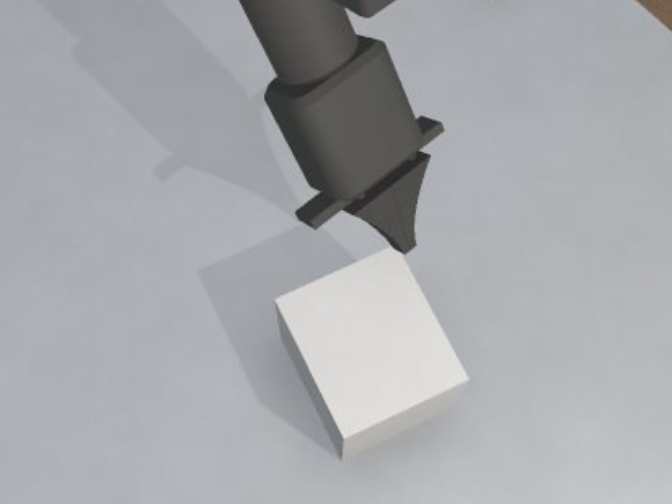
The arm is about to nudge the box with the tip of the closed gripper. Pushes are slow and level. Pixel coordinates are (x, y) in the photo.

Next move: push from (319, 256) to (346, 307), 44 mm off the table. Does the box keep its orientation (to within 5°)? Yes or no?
Yes
